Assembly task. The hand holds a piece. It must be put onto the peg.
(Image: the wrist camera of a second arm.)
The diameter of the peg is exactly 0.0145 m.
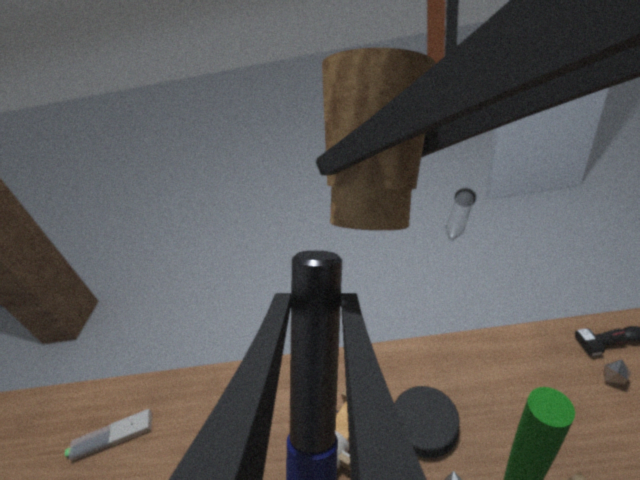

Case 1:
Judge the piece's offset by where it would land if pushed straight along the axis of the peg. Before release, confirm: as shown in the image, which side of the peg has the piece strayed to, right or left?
Right
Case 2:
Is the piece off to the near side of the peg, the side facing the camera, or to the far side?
near
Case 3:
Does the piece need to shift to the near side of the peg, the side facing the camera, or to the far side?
far
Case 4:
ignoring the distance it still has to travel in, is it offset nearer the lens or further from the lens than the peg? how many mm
nearer the lens, 7 mm
